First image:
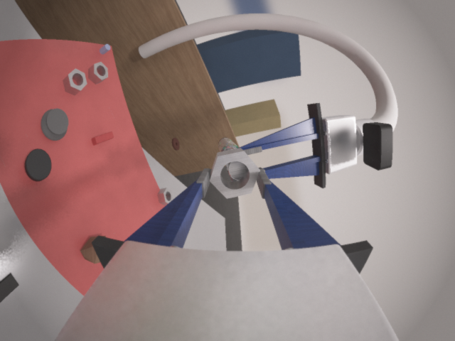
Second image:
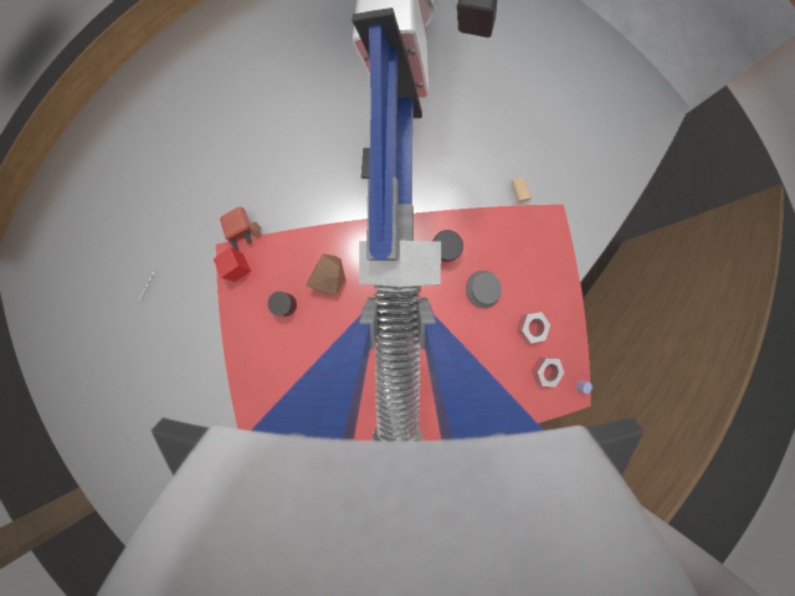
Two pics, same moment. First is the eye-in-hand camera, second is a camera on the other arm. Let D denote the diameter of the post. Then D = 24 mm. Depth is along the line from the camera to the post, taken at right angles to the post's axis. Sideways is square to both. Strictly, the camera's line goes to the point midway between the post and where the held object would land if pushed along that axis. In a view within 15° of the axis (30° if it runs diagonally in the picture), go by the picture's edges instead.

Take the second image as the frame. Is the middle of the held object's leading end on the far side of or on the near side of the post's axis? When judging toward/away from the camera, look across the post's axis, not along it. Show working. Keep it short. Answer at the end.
The second image: leading end at [399, 281], post at [397, 284]
The first image: leading end at [232, 169], post at [239, 169]
Let g be the gap along the axis, d the offset away from the second image's camera, and s the offset to the right in the second image
s ≈ 0.9 mm
In the second image it looks 1.3 mm out along the axis: 0.99 g + 0.13 d = 1.3
In the first image it looks -6.2 mm across the axis (right is positive): -0.94 d + 0.33 s = -6.2
Solving: g = 0.4 mm, d = 6.9 mm
Answer: Far side
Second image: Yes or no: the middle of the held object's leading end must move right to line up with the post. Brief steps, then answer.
Leading end at [399, 281], post at [397, 284]
Gap along the axis ≈ 0.5 mm
Pushed straight on, it lands at [399, 282]
Its miss has a component of 1.9 px right
Scale that way ≈ 2.02 px/mm
Offset = 1.9 / 2.02 = 0.9 mm
Answer: No
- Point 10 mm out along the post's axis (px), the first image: [241, 171]
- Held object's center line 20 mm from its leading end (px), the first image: [235, 175]
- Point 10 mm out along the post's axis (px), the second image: [397, 263]
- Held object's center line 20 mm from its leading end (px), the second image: [399, 242]
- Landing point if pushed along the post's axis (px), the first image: [232, 169]
